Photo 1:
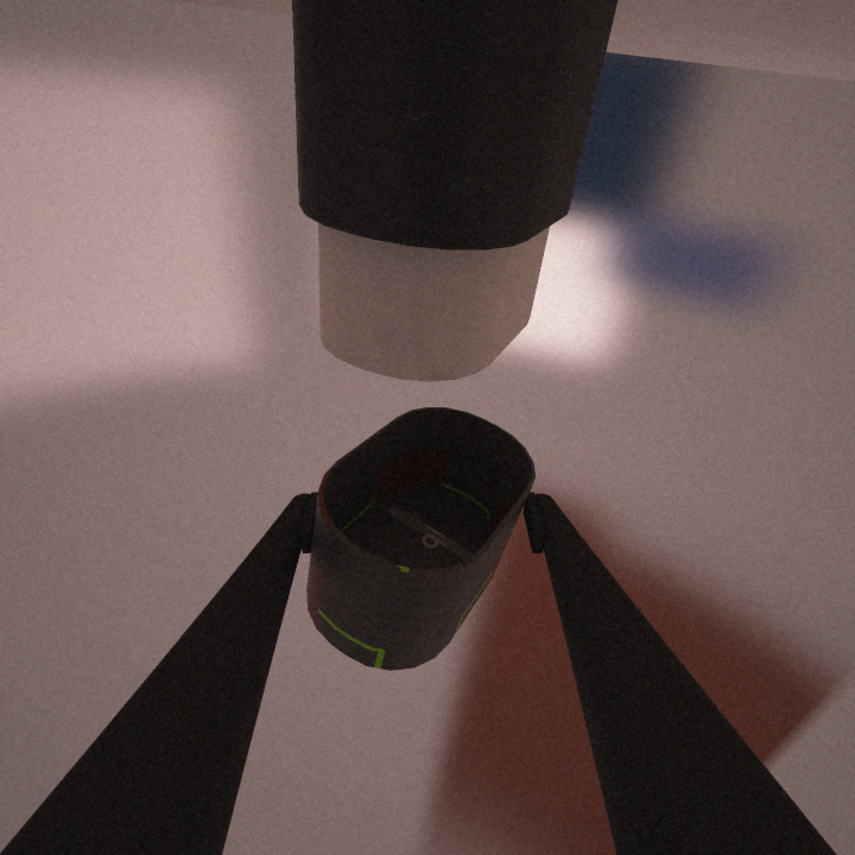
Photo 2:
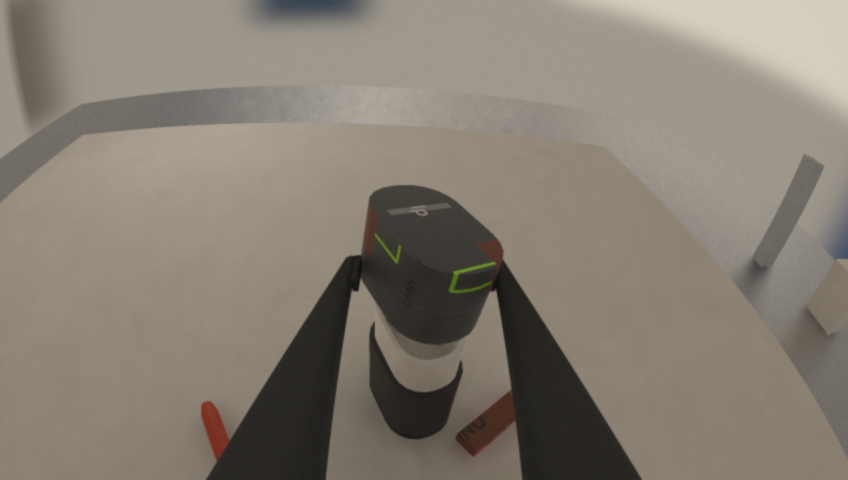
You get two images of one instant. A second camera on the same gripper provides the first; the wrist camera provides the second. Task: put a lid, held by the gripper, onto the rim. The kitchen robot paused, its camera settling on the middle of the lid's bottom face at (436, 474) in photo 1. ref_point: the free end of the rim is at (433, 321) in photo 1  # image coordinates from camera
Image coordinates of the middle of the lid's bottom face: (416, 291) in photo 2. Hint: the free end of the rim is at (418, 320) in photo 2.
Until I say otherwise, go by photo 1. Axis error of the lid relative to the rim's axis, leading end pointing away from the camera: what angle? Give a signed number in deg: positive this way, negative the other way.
-2
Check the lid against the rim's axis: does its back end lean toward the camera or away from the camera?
Away
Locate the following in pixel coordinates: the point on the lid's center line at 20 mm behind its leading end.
(419, 533)
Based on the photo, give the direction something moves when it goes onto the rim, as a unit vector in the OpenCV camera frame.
[0.10, -0.83, -0.55]
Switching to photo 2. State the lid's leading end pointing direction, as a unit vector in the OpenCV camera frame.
[-0.20, 0.81, 0.54]
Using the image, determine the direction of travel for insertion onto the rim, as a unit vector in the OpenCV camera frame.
[-0.10, 0.80, 0.59]
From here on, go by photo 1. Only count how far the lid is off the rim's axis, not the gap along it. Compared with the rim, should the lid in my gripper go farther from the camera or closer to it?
It should go farther from the camera.
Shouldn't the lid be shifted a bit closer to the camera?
No
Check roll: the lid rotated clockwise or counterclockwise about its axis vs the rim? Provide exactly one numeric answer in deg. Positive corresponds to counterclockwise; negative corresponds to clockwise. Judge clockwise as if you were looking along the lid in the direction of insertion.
5
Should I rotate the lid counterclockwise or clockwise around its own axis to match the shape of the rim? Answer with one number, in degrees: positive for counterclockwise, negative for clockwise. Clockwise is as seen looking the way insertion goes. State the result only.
-5
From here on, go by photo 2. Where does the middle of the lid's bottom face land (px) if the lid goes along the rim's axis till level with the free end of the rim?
(410, 339)
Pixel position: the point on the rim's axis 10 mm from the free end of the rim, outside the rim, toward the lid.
(420, 306)
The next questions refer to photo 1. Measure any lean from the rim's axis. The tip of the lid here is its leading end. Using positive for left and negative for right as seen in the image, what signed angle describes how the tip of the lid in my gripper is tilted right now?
-6°
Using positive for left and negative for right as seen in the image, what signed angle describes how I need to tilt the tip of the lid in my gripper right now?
6°
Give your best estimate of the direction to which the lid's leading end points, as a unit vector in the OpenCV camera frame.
[0.20, -0.79, -0.58]
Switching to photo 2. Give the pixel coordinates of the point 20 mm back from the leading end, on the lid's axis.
(426, 253)
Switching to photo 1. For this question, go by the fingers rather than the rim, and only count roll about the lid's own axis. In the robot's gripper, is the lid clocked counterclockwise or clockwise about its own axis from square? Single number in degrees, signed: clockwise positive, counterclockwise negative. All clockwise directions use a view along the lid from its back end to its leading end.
-31
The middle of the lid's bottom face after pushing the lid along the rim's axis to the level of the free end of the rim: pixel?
(454, 347)
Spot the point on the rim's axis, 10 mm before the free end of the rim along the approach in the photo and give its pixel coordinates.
(429, 363)
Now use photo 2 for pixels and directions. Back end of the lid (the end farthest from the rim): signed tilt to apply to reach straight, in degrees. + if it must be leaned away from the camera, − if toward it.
-3°
